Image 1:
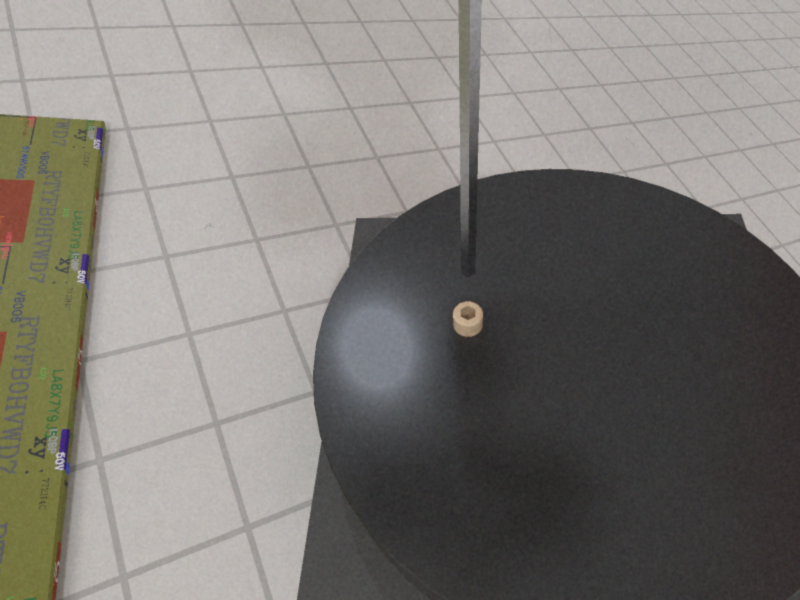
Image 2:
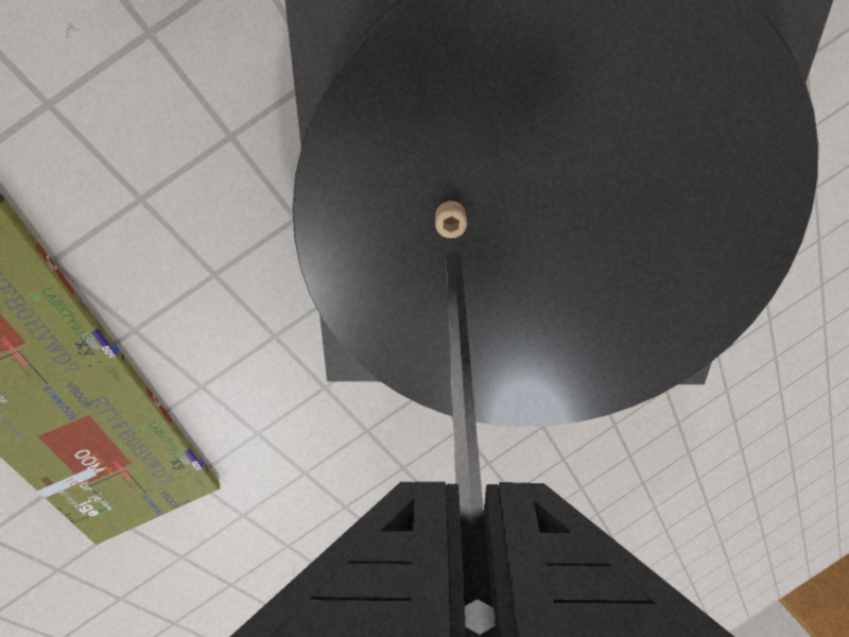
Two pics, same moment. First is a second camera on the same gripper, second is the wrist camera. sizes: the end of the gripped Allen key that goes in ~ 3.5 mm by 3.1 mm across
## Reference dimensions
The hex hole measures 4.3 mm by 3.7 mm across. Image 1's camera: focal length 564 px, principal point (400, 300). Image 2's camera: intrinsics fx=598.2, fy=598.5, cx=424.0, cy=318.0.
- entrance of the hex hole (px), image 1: (468, 312)
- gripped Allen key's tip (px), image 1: (468, 271)
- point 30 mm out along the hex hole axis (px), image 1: (468, 231)
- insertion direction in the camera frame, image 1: [0.10, 0.56, 0.82]
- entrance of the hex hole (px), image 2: (451, 224)
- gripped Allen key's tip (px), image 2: (453, 257)
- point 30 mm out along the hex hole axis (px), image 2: (455, 290)
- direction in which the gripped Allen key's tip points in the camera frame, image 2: [0.01, -0.55, 0.83]
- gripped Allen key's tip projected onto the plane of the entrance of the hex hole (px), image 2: (451, 224)
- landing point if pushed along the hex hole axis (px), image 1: (468, 312)
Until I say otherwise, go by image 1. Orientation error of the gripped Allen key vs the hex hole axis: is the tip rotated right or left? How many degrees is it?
0°
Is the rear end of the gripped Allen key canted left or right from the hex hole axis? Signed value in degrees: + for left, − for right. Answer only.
0
